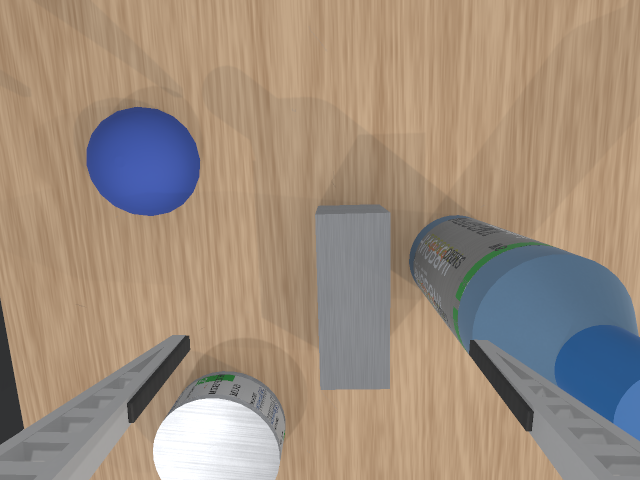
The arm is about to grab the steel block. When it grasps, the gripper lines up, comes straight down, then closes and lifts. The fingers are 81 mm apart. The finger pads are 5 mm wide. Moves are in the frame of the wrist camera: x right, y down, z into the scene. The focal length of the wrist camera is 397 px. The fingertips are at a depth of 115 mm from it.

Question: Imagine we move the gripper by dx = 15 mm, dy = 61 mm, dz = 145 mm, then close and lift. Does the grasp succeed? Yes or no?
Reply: No
